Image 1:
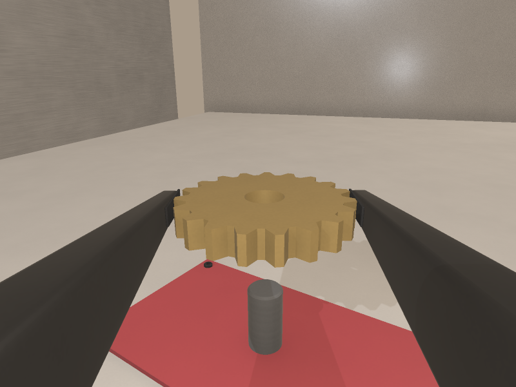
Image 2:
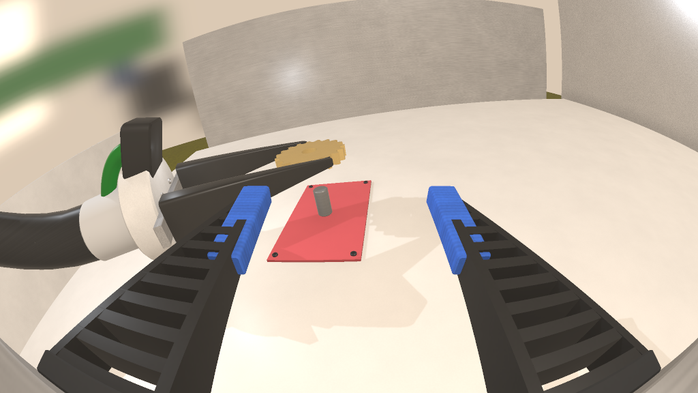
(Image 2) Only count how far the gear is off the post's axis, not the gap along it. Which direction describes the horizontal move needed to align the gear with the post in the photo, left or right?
Right
